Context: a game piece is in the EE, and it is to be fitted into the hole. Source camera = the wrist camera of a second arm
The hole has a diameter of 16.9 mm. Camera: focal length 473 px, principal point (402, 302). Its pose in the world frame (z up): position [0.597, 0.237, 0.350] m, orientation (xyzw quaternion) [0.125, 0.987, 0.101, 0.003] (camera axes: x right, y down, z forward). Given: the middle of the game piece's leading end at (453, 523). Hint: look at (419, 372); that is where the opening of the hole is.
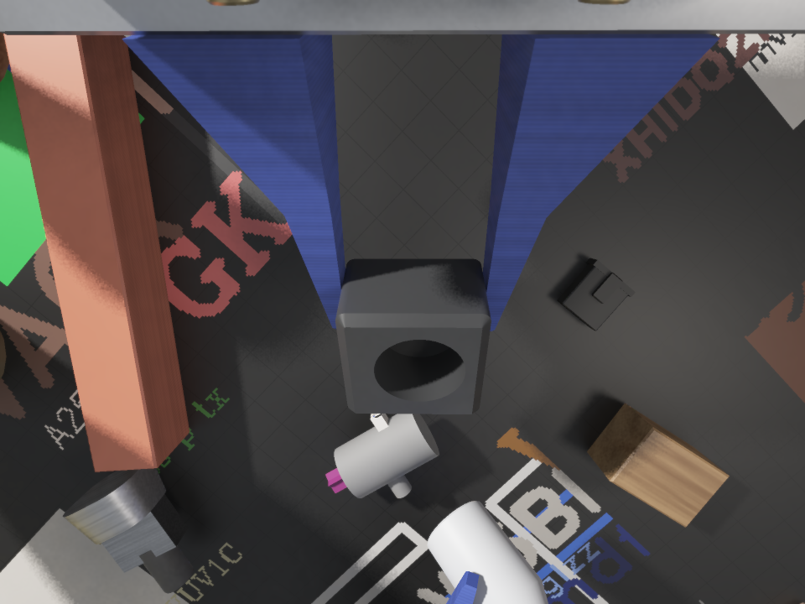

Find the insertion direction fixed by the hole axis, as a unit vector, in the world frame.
[-0.16, -0.45, -0.88]

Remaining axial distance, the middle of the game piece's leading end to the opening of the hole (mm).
5 mm

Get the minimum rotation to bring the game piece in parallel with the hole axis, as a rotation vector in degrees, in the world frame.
[10, 29, -16]

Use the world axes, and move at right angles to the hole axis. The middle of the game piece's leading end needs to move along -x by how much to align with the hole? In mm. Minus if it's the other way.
1

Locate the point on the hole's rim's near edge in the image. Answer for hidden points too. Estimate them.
(417, 339)

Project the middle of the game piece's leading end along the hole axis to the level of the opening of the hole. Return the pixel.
(452, 505)

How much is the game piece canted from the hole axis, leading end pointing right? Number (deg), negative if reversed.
-34.4

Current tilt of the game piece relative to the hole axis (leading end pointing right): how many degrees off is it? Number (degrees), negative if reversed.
-34.4

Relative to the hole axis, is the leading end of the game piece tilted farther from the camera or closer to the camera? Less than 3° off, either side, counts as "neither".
Closer

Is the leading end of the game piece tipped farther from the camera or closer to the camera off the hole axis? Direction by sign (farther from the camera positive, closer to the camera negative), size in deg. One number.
-5.9

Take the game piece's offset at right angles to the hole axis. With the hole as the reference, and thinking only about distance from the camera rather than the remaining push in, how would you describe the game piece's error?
Further from the camera than the target

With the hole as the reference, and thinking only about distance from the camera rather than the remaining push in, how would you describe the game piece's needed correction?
Closer to the camera

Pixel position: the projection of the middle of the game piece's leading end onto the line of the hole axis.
(419, 391)

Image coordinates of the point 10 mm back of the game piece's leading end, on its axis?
(480, 560)

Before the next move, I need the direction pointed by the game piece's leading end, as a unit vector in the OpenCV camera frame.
[-0.55, -0.57, 0.61]

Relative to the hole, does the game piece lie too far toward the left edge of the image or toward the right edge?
It lies too far toward the right edge.

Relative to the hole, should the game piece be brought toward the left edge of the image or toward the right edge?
It should be brought toward the left edge.
